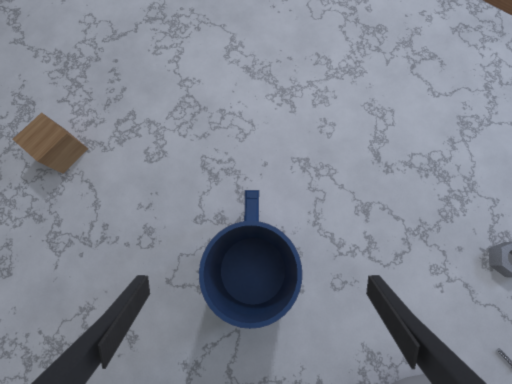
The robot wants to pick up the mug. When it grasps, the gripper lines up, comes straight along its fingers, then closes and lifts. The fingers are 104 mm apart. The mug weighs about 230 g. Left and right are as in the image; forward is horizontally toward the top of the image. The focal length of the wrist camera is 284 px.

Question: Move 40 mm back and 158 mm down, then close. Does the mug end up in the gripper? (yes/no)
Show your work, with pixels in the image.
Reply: Open fingertips: [204, 317] and [310, 317]
Their height above the table: 14 mm
Way in: clear.
Between the pads: nothing. They close 4 mm to the side of it.
Answer: no
